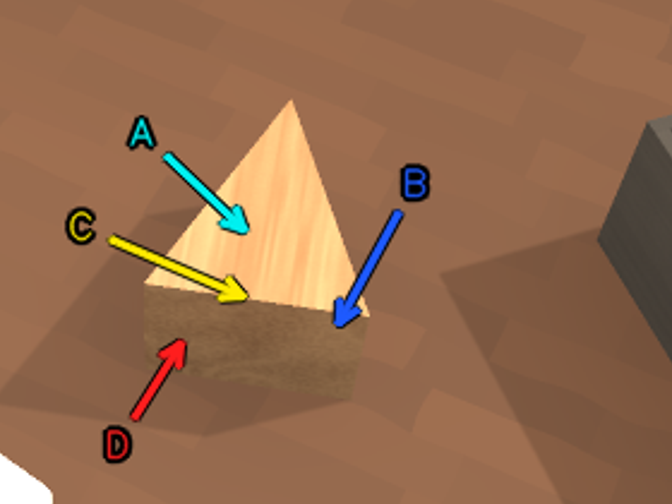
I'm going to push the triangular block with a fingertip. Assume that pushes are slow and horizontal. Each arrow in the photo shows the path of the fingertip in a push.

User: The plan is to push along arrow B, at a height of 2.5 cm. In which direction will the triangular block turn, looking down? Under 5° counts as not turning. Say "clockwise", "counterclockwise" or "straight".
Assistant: clockwise
